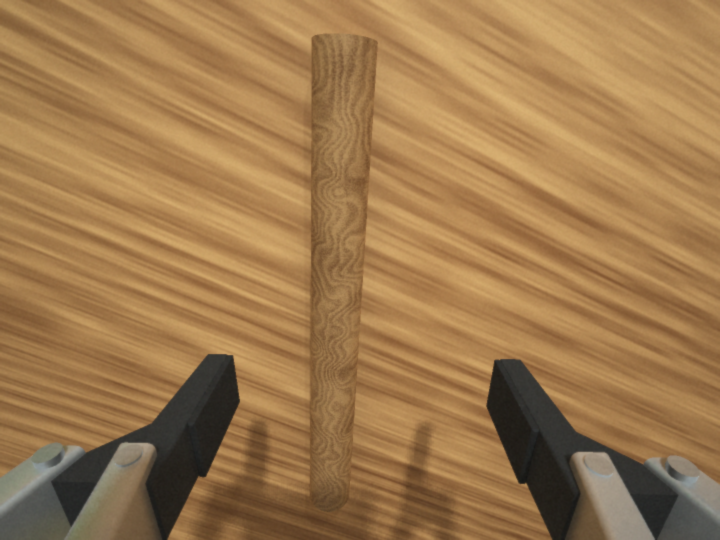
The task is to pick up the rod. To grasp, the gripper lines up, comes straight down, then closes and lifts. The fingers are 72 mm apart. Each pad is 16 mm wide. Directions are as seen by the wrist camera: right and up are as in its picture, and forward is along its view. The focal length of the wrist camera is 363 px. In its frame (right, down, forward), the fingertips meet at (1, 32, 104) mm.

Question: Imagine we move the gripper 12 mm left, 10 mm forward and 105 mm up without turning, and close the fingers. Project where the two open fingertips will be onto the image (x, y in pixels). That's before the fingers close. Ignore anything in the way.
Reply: (210, 35) and (439, 37)

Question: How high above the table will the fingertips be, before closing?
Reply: 8 mm

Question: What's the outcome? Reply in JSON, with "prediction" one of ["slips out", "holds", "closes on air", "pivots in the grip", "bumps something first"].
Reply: {"prediction": "holds"}

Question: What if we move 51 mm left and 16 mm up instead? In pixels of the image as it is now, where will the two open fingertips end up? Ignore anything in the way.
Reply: (60, 323) and (311, 327)

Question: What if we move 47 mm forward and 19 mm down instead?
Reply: (275, 389) and (449, 392)

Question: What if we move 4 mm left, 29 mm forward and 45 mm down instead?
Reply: (253, 477) and (450, 481)

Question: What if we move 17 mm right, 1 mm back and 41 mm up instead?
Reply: (295, 236) and (549, 240)
